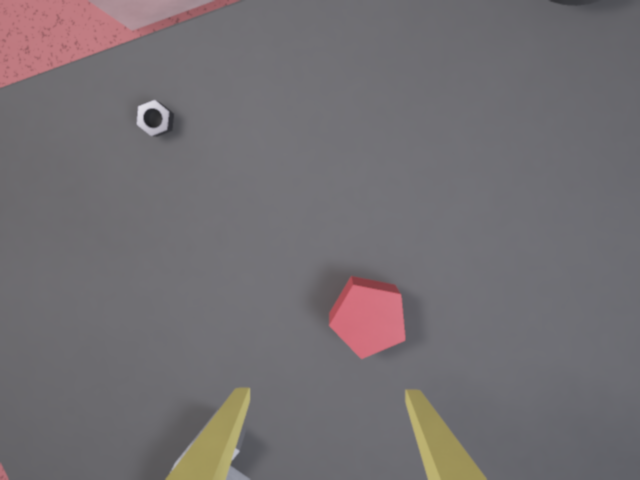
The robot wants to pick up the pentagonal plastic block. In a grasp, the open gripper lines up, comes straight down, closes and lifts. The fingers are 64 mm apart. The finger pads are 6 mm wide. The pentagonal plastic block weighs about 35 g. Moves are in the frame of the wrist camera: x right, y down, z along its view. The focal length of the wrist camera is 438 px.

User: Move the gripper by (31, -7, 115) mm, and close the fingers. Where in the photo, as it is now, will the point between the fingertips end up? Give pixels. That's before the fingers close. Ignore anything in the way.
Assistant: (370, 323)

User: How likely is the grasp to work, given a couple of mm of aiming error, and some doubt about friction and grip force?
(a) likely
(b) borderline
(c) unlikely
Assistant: a
